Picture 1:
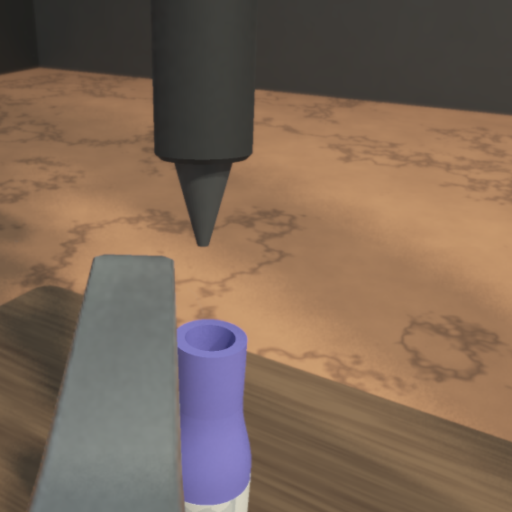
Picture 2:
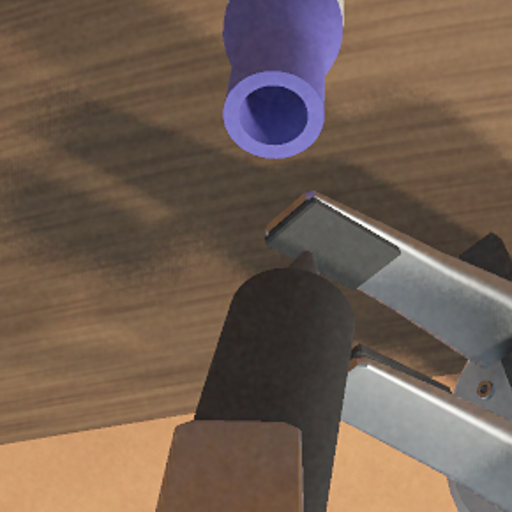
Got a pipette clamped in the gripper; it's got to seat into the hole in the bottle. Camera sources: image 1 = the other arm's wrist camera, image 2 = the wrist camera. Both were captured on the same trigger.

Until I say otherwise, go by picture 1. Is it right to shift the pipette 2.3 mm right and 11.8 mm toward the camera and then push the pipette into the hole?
No. That move goes the wrong way. Swing the pipette's rear end 7° toward the camera, pivoting on its tip. Move the pipette 2.3 mm right and 11.8 mm away from the camera. Then push it straight in.
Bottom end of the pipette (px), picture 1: [203, 245]
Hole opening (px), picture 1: [210, 337]
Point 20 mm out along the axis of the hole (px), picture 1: [213, 259]
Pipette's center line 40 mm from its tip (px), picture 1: [204, 19]
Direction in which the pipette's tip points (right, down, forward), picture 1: [0.01, 0.92, 0.39]
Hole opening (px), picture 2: [273, 115]
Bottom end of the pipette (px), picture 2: [307, 256]
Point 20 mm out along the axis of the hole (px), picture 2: [267, 174]
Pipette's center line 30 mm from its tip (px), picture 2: [278, 373]
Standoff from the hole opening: 28.2 mm
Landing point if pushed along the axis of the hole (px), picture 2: [310, 165]
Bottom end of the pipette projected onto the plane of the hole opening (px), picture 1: [199, 365]

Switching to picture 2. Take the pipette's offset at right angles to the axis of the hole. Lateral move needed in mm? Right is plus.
-7.0 mm

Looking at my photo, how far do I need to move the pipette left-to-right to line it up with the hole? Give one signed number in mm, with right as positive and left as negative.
-7.0 mm
